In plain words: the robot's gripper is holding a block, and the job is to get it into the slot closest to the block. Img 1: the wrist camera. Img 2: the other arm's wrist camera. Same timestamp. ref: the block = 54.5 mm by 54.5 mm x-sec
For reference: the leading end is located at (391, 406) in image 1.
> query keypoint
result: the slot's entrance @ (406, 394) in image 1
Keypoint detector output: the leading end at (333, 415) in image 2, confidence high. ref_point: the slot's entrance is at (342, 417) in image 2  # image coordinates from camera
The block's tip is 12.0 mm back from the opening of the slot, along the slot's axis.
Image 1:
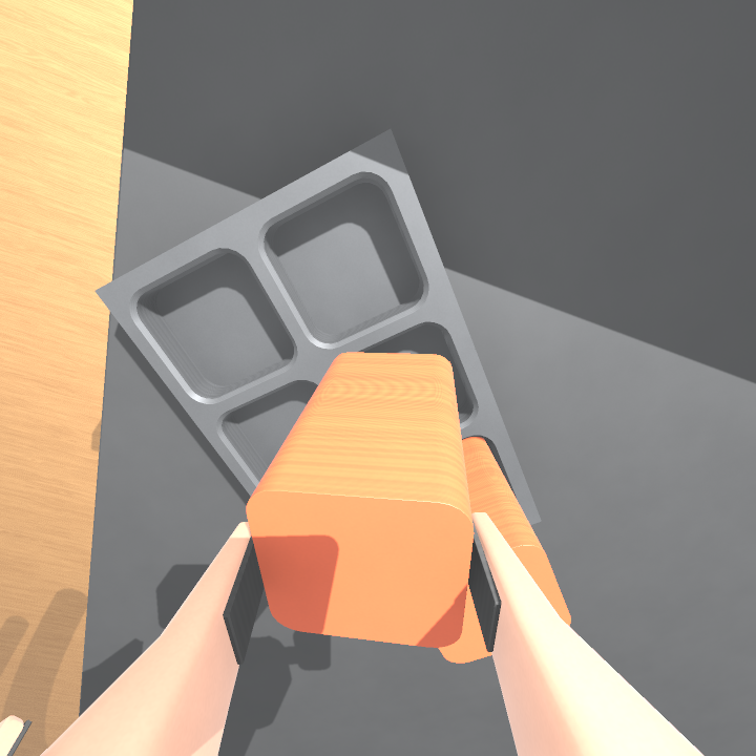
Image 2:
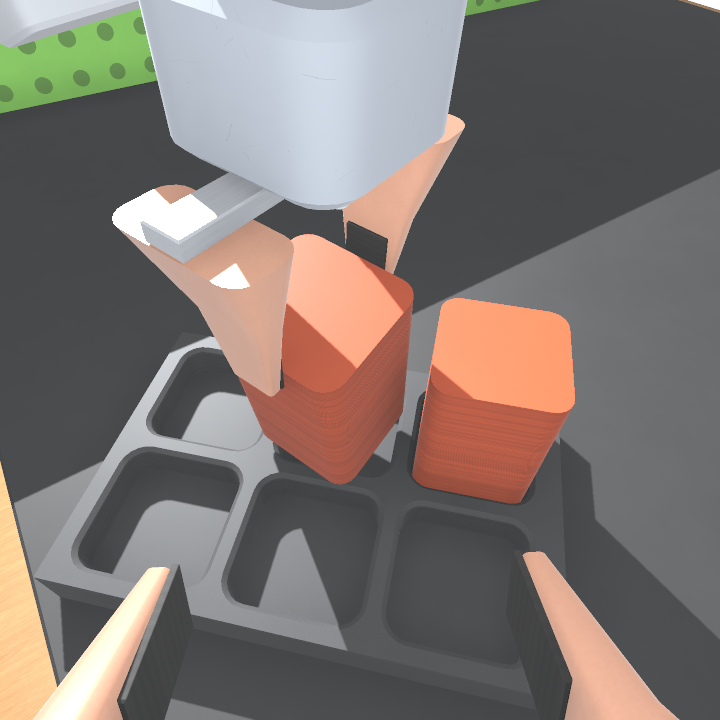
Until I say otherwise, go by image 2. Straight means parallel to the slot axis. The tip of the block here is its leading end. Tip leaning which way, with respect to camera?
Away from the camera.
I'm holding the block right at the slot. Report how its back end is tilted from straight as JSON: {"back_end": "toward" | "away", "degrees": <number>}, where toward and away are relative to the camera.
{"back_end": "toward", "degrees": 9}
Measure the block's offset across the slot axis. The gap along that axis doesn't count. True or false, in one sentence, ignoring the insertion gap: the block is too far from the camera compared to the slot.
False, it is not too far from the camera.
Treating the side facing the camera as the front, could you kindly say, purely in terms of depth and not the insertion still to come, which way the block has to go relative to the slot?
Toward the back
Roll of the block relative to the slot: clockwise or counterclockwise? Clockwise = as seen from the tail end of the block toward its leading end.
Clockwise
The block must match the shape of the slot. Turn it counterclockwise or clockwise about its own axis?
Counterclockwise
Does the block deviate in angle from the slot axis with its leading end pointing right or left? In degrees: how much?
3° right
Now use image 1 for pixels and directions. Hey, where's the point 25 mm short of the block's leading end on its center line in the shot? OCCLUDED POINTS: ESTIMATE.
(385, 437)
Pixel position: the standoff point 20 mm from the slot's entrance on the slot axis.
(410, 413)
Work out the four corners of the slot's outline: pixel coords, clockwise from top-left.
(328, 369), (439, 318), (480, 418), (379, 458)
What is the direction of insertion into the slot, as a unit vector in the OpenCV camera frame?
[-0.02, -0.38, 0.92]
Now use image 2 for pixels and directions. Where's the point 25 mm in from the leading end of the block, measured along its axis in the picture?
(329, 391)
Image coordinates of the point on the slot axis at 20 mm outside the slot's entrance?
(342, 394)
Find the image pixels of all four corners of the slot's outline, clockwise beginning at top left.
(304, 366), (405, 384), (387, 477), (271, 455)
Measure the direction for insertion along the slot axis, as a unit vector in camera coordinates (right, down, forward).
[-0.02, 0.65, 0.76]
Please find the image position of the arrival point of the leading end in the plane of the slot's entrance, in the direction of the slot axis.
(333, 429)
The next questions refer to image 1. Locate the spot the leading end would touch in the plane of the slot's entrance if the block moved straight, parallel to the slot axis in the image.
(390, 396)
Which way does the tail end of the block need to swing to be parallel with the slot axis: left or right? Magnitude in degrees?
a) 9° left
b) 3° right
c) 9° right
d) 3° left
c
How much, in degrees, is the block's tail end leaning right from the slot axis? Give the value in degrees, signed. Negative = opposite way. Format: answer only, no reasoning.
-9
